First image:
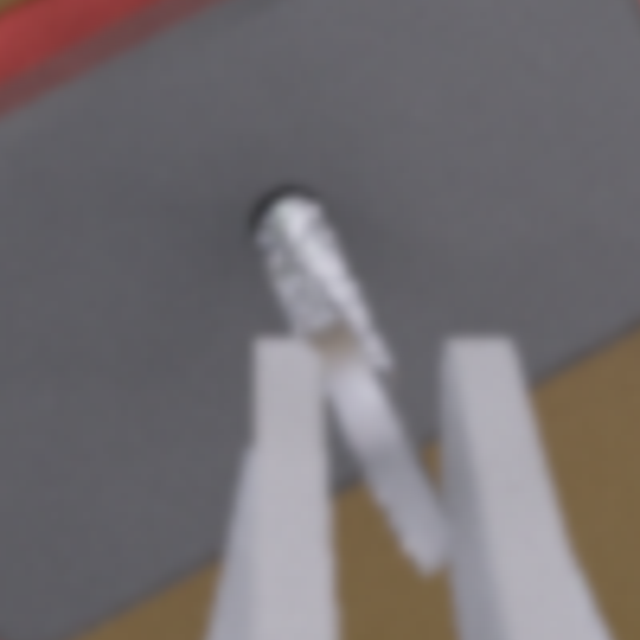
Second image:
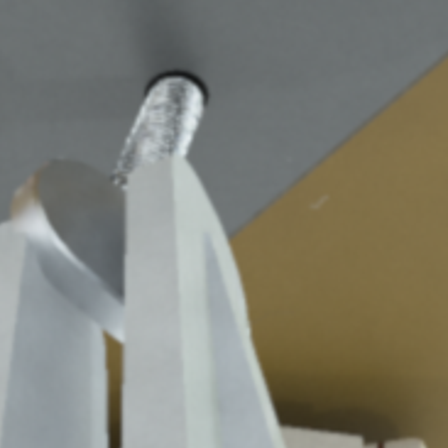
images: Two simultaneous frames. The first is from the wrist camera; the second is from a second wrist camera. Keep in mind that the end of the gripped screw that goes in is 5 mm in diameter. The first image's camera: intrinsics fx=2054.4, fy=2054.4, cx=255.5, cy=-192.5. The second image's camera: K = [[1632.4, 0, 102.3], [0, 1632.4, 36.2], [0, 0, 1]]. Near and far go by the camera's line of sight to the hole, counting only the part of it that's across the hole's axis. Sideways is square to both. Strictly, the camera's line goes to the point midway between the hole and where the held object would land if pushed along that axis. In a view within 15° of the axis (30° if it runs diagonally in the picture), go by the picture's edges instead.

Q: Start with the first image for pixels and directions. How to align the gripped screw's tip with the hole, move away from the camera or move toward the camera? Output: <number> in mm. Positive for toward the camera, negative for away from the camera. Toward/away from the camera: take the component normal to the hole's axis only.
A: 0.0
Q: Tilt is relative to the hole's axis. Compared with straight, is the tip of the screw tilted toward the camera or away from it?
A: The tip is tilted 17° toward the camera.
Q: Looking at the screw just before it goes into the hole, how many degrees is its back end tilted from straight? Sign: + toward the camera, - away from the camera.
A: -17°
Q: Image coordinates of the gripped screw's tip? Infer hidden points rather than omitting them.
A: (290, 229)
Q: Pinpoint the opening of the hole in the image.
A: (289, 226)
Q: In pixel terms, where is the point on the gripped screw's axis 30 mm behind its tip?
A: (405, 494)
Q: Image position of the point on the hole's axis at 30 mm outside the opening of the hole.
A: (356, 363)
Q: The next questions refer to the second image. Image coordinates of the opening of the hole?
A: (176, 95)
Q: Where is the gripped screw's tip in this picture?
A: (176, 100)
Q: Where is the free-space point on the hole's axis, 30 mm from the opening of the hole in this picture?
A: (179, 352)
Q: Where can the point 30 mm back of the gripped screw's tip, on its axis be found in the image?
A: (96, 288)
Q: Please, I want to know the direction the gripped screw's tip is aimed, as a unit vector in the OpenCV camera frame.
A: [0.24, -0.42, 0.88]
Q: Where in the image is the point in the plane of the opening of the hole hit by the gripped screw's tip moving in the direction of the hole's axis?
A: (176, 95)
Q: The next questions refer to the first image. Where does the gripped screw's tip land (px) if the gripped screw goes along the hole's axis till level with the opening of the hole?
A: (288, 226)
